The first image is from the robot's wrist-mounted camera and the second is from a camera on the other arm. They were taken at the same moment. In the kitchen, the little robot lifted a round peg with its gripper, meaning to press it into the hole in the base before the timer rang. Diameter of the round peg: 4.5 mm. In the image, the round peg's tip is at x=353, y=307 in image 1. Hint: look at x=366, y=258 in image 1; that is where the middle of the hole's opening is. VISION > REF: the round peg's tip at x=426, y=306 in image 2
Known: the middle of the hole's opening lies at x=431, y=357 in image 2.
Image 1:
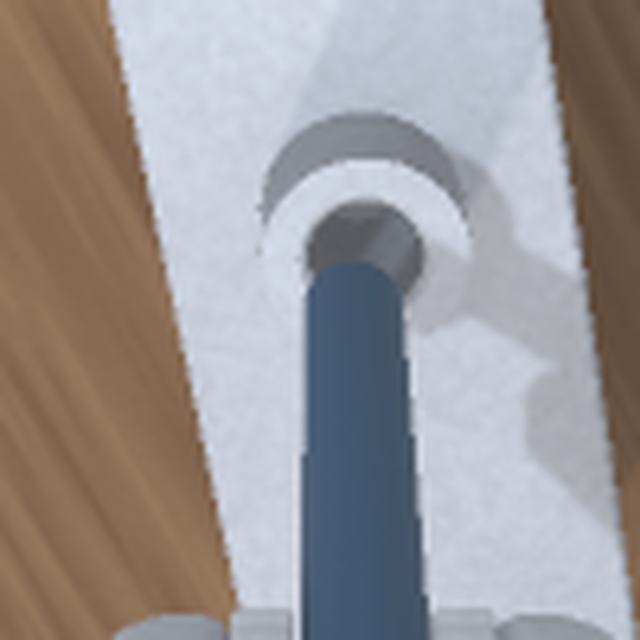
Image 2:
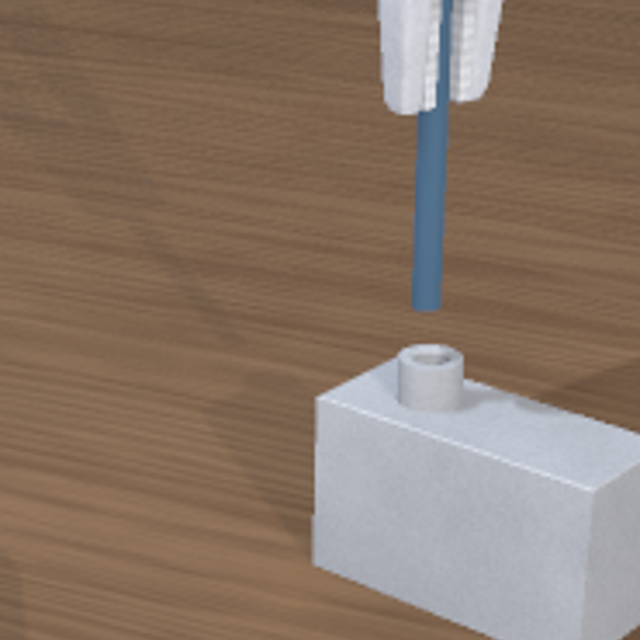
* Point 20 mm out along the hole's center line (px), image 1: x=379, y=435
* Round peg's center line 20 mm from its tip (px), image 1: x=360, y=501
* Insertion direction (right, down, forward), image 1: [0.01, -0.43, 0.90]
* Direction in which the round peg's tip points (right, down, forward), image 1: [0.02, -0.42, 0.91]
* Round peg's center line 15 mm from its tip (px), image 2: x=429, y=211
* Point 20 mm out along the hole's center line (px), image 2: x=437, y=232
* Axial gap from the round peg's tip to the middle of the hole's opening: 8 mm
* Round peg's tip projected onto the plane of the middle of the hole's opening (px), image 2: x=423, y=356
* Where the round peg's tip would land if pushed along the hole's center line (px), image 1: x=349, y=241

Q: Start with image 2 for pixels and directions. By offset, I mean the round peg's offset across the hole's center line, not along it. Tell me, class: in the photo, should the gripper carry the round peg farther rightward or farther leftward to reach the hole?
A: It should carry it farther rightward.

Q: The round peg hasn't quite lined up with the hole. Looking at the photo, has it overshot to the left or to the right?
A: It has overshot to the left.

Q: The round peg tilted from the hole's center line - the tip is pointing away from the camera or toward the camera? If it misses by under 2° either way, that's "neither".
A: neither

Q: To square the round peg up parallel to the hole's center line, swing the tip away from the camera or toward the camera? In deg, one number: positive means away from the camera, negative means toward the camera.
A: 0
